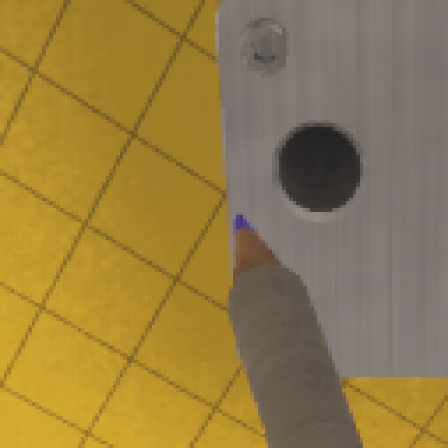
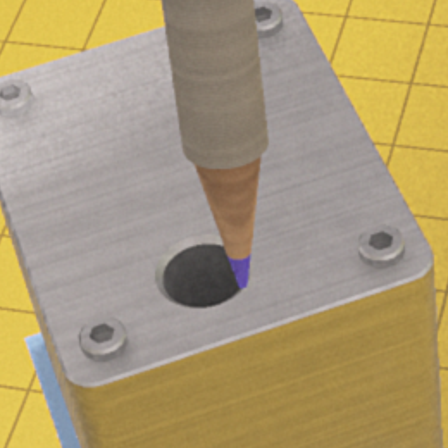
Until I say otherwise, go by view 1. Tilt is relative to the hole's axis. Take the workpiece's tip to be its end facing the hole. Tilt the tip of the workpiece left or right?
Right

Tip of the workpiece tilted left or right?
Left

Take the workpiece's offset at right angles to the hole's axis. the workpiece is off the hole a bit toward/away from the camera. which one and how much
away, 3 mm

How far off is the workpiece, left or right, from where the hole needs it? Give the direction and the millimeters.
9 mm left

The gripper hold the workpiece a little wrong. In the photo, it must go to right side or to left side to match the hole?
Right side

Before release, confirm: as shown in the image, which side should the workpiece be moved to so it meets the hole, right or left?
Right

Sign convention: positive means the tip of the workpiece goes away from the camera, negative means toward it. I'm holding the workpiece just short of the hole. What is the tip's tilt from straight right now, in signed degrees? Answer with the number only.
-4

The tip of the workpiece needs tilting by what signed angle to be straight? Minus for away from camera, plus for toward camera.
-4°
